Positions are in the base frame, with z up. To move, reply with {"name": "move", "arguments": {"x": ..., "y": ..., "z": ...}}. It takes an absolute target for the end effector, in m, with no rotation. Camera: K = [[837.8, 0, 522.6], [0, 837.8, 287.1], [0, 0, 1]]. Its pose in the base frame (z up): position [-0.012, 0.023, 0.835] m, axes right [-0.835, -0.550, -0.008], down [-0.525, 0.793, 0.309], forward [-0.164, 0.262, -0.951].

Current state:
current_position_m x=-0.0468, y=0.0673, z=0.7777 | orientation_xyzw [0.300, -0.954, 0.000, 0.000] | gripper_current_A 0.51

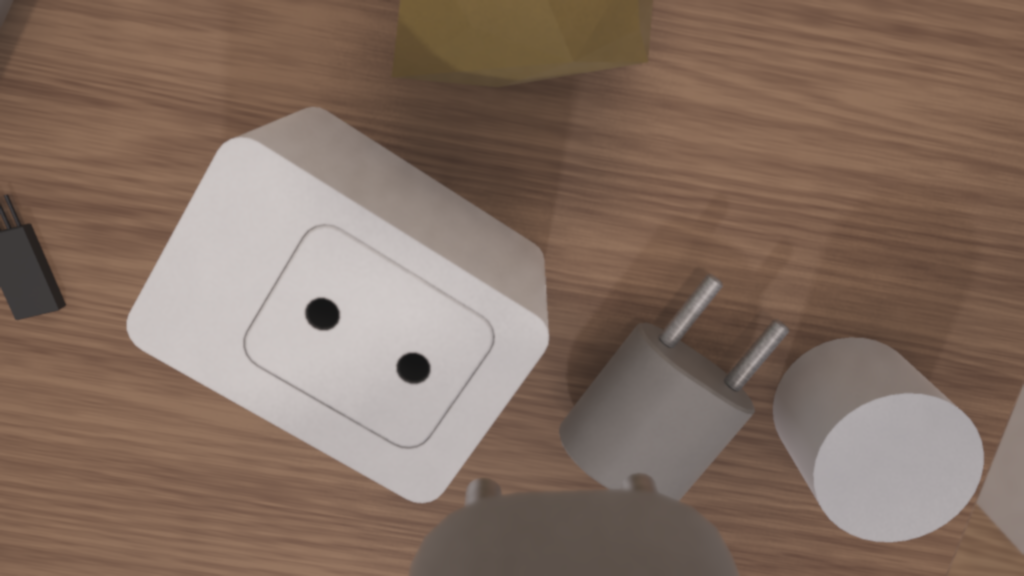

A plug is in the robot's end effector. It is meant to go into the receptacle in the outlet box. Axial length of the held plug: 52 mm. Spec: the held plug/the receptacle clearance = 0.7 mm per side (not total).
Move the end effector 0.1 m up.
{"name": "move", "arguments": {"x": -0.0468, "y": 0.0673, "z": 0.8777}}
